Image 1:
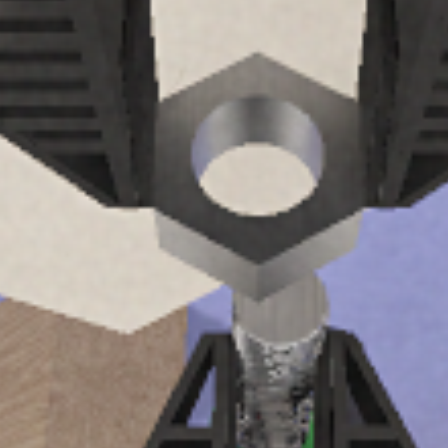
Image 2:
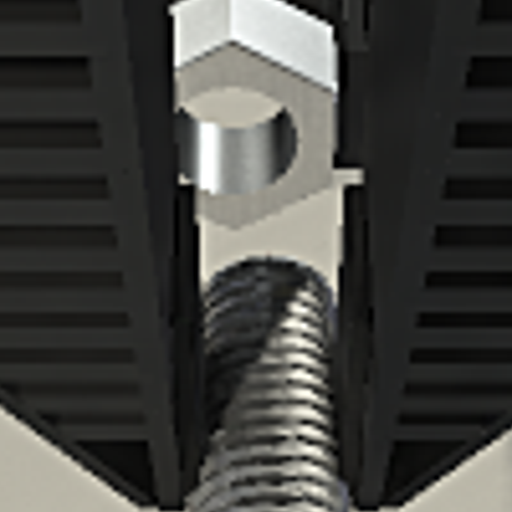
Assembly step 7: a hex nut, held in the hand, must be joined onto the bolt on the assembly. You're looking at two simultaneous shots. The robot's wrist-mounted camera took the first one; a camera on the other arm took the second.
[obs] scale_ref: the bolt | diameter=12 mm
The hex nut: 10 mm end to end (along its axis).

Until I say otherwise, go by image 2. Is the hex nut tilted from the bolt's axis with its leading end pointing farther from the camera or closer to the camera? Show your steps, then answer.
Leading end at [232, 142]
10 mm back along its center line: [232, 78]
If it were straight, that would be at [233, 85]
The difference has a component of 7.3 px closer to the camera
At about 9.03 px/mm, that's 7.3 / 9.03 = 0.8 mm
Its rear end leans asin(0.8 / 10) = 5° that way, so its leading end points farther from the camera
So: Farther
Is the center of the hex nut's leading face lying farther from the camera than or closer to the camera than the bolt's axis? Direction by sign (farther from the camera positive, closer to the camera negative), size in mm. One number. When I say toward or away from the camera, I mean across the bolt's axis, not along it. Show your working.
Image 2: leading end at [232, 142], bolt at [267, 308]
Image 1: leading end at [257, 199], bolt at [280, 301]
Let g be the gap along the axis, d the offset away from image 2's camera, and s the offset to the right in image 2
s ≈ -3.1 mm
In image 2 it looks 15.4 mm out along the axis: 0.64 g - 0.77 d - 0.02 s = 15.4
In image 1 it looks 10.0 mm out along the axis: 0.41 g + 0.91 d + 0.08 s = 10.0
Solving: g = 24.3 mm, d = 0.3 mm
So: 0.3
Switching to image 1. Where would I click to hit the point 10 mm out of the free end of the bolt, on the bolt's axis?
[283, 264]
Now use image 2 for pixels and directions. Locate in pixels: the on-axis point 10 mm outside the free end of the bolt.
[266, 234]
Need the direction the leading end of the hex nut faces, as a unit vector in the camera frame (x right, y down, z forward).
[0.01, 0.79, -0.62]
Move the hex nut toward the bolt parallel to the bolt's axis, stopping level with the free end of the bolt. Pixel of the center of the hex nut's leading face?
[229, 311]
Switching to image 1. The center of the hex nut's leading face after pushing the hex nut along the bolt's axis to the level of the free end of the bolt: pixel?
[254, 298]
